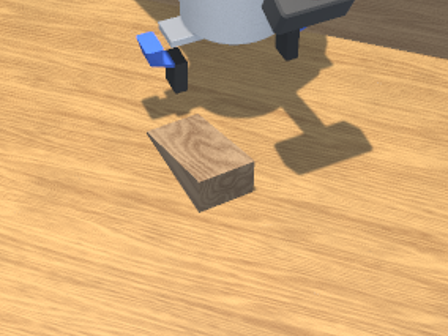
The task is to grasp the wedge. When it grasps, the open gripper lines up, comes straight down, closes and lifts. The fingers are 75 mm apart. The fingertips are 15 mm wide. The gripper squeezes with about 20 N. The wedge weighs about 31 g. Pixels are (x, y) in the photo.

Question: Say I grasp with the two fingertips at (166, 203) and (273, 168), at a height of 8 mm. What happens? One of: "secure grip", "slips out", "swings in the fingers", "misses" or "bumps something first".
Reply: secure grip
